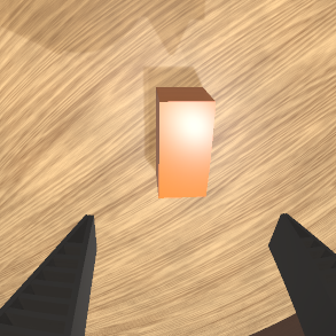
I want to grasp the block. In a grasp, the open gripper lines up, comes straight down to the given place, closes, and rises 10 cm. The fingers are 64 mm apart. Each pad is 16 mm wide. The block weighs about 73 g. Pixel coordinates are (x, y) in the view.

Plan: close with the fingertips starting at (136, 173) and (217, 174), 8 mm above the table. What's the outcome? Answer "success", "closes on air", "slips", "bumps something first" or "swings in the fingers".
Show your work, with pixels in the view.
Way in: clear.
The fingers overlap it by 28 mm from their tips.
Width at the pads: 33 mm
Once gripped, the pads press on it head-on.
Weight: about 73 g
Center of mass: (181, 141), 32 mm horizontally from the middle of where it's gripped
The pads can hold that.
Answer: success
